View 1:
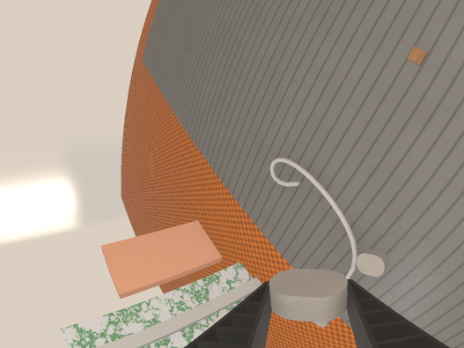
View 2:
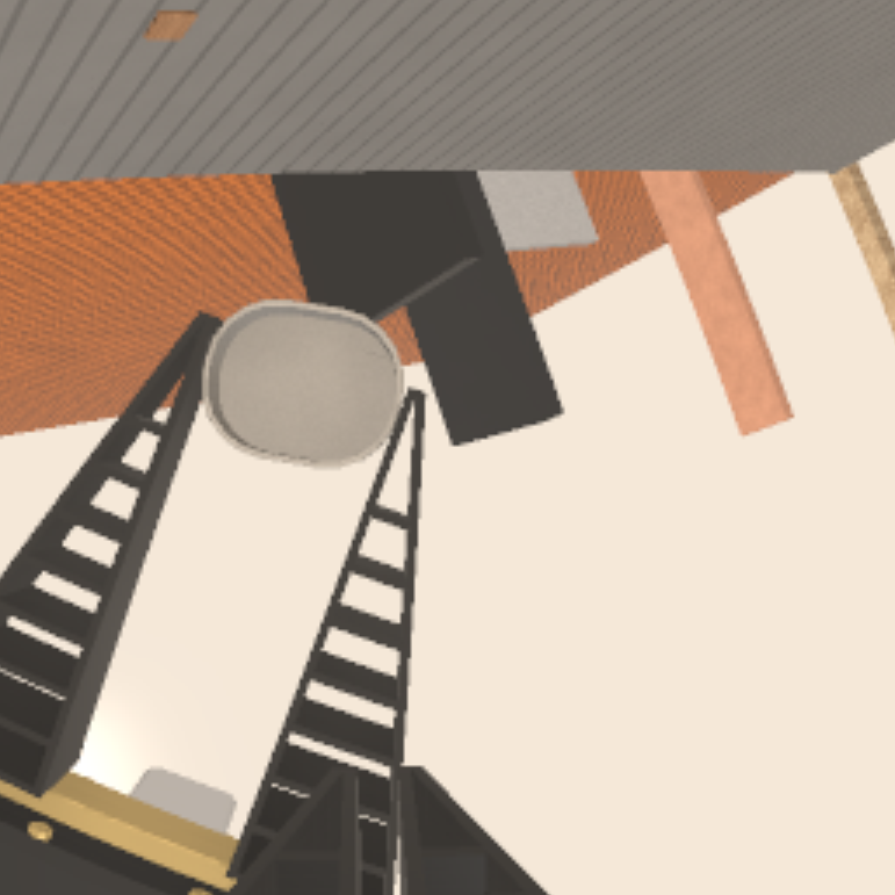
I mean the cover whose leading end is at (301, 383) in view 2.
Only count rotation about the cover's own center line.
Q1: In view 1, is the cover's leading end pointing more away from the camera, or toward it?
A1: Away
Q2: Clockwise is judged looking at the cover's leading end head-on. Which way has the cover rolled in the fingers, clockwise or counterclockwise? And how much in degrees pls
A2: Counterclockwise, 11 degrees
